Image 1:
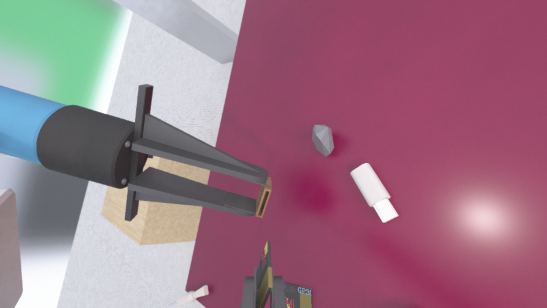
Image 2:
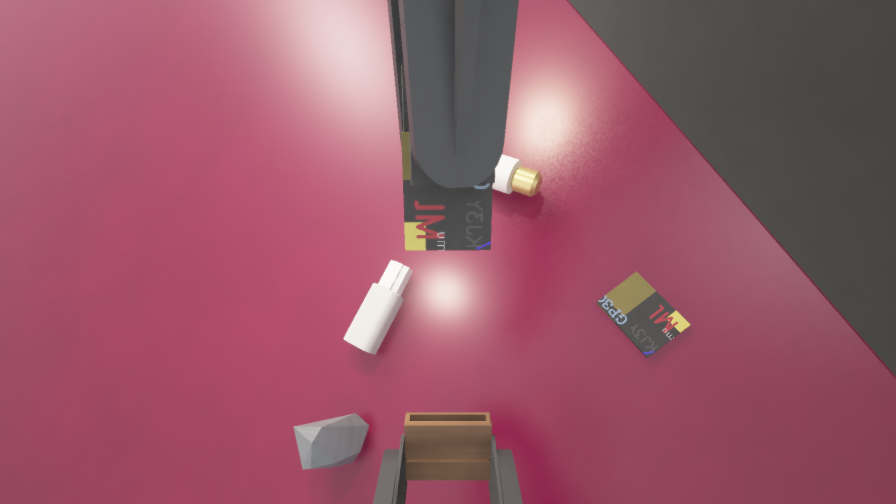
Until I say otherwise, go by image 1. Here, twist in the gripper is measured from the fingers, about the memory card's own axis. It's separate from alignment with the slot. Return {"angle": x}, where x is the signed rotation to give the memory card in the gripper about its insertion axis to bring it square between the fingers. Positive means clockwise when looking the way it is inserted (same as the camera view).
{"angle": -16.1}
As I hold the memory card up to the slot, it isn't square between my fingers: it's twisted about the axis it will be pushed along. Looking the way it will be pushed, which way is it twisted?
Clockwise
